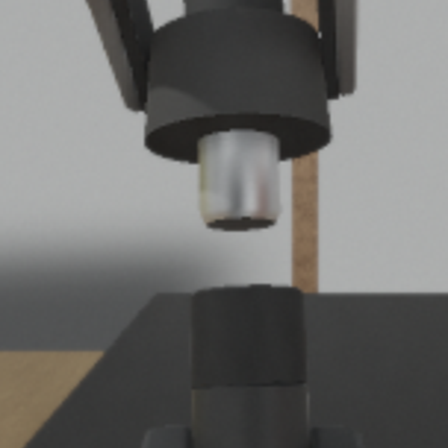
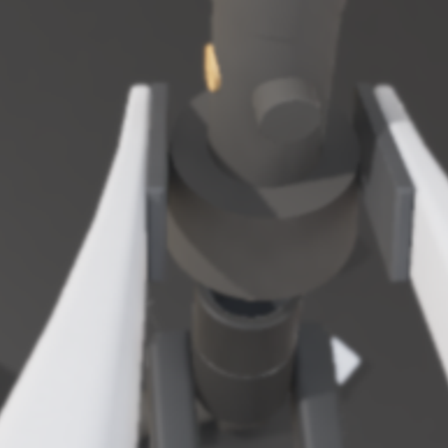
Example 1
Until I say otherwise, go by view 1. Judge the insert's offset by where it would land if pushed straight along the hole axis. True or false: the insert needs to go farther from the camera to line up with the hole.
True

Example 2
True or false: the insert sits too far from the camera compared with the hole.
False

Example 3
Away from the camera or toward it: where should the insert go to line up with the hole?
Away from it
